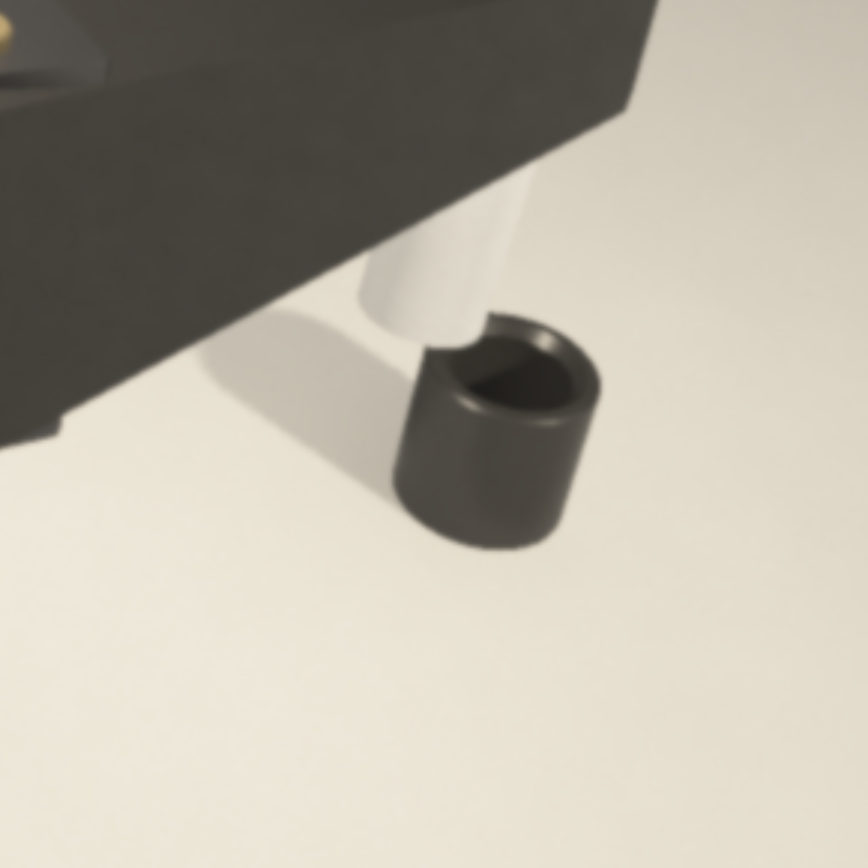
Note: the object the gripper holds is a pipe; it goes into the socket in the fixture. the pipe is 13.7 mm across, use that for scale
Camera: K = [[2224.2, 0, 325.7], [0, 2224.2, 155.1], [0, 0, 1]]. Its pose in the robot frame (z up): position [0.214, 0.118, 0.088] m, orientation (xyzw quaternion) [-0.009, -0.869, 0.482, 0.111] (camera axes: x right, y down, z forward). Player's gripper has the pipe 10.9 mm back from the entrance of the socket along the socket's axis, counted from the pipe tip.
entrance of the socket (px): (513, 364)
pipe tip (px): (420, 310)
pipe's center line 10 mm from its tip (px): (445, 230)
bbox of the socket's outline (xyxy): [451, 326, 575, 404]
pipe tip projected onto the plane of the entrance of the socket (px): (399, 391)
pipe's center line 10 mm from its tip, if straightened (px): (440, 232)
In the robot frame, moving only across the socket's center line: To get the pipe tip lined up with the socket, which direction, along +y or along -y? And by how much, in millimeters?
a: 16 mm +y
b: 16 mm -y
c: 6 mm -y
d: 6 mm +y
c
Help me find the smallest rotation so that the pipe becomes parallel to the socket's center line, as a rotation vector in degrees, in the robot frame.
[-4, 4, 0]
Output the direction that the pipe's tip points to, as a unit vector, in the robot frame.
[0.07, 0.07, -1.00]
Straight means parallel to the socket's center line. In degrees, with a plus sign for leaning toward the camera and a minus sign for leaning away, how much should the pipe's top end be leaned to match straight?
+4.8°
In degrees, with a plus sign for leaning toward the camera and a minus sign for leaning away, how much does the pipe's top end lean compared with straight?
-4.8°
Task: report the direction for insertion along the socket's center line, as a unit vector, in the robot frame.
[0.00, 0.00, -1.00]
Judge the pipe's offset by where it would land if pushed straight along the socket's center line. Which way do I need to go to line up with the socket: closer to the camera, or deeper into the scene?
Deeper into the scene.
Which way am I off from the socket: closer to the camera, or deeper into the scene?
Closer to the camera.
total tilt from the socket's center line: 5.4°
